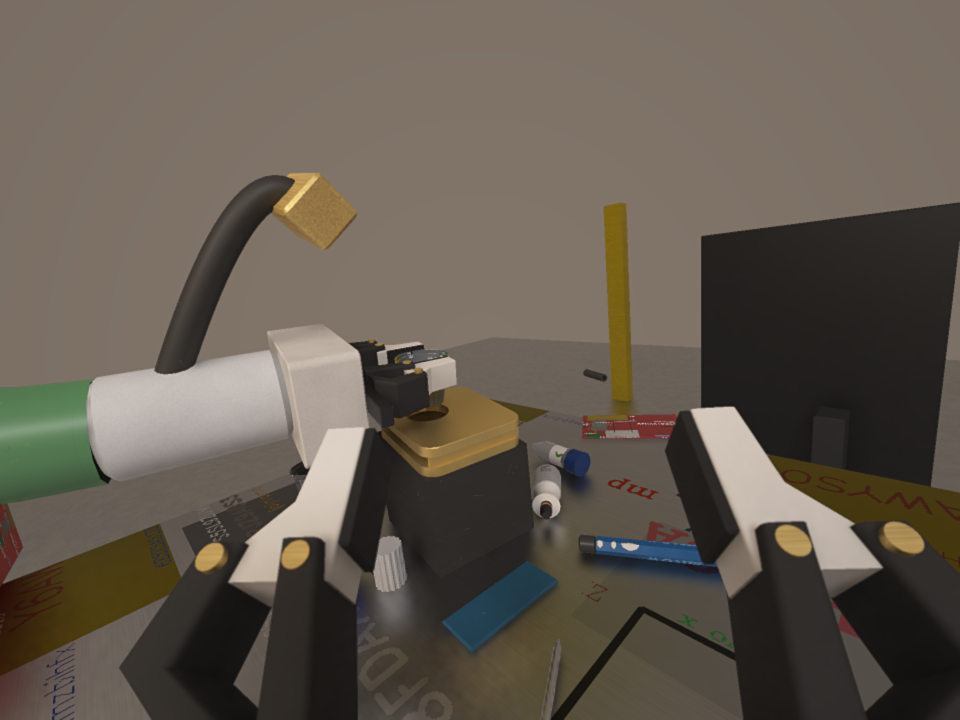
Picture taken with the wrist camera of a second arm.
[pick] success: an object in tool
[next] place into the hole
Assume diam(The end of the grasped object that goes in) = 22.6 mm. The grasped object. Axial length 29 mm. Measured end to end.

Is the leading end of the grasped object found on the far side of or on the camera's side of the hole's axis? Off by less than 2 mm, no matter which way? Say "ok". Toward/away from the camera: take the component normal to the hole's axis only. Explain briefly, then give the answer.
Leading end at (425, 401), hole at (427, 411)
Gap along the axis ≈ 5.7 mm
Pushed straight in, it lands at (426, 409)
Its miss has a component of 2.3 px away from the camera
Scale that way ≈ 0.65 px/mm
Offset = 2.3 / 0.65 = 3.5 mm
=> Far side
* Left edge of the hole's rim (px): (404, 413)
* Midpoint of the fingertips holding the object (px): (435, 361)
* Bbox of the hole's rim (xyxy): [404, 403, 448, 421]
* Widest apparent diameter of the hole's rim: 44 px
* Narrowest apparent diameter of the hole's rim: 18 px
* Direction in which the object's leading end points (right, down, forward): [0.04, 0.95, 0.30]
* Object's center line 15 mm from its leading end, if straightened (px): (424, 378)
